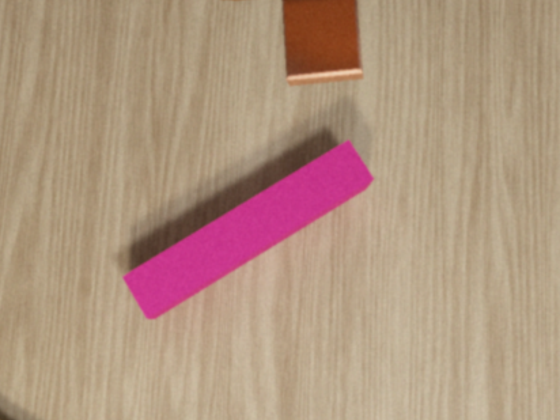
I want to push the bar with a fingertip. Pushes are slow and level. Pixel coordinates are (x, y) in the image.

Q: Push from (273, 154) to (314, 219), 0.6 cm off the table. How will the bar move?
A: It slides, and turns clockwise by about 25° (seen from above).
